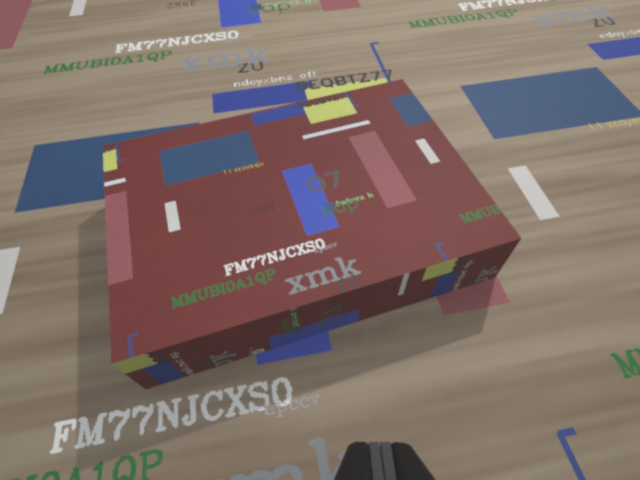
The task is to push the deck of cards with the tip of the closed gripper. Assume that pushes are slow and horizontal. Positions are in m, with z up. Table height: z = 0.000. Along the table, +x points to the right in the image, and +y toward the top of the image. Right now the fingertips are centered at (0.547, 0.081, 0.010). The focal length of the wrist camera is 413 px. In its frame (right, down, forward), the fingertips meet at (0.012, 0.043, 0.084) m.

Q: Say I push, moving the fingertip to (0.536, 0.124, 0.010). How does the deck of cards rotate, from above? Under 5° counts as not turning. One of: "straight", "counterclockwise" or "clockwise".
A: straight

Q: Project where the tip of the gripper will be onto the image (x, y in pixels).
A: (323, 267)
